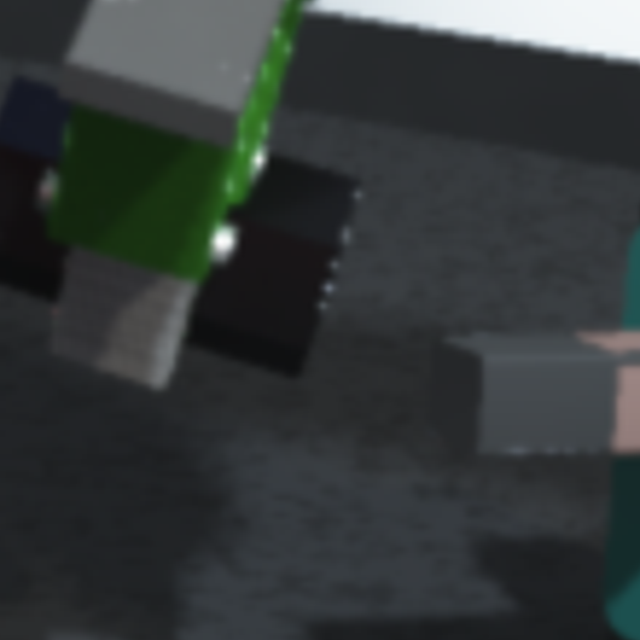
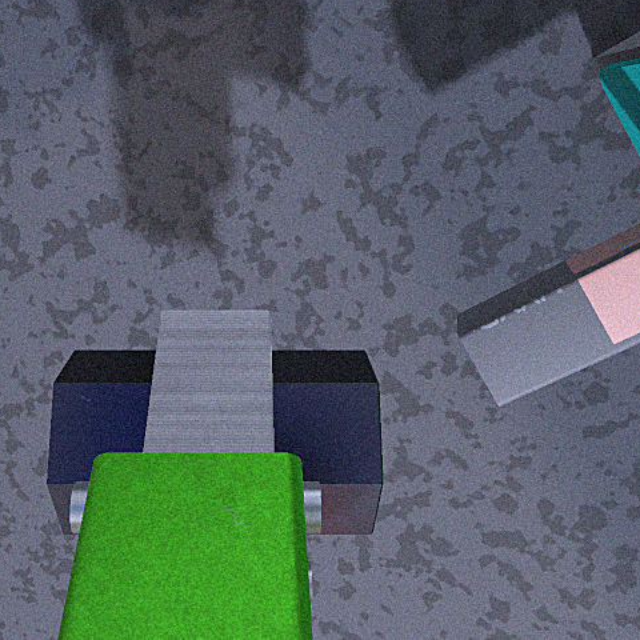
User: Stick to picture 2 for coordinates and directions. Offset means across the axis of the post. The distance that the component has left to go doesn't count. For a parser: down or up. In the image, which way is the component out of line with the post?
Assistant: down
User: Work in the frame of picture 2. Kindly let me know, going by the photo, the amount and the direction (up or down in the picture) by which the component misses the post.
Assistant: Down, 4 mm
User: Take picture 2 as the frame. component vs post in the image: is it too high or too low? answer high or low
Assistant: low
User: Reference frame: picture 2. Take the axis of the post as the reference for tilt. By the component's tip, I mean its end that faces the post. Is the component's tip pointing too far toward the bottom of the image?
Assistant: Yes
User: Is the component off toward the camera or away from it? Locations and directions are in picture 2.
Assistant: toward
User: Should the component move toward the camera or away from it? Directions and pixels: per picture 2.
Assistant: away
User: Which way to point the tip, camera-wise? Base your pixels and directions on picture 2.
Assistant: Toward the camera.
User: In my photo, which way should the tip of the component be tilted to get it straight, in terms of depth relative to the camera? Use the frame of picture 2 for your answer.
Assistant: Toward the camera
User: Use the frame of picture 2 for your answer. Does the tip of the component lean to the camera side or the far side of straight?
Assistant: It leans to the far side, by 24°.
